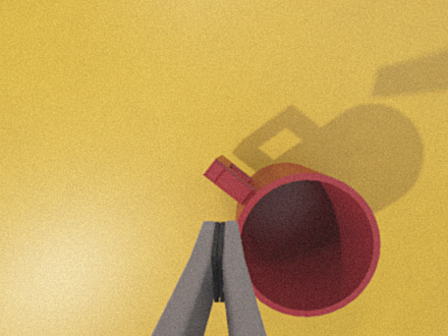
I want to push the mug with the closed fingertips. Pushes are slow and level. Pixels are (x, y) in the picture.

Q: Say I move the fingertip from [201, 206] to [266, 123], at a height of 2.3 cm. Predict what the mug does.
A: It slides, and turns clockwise by about 50° (seen from above).
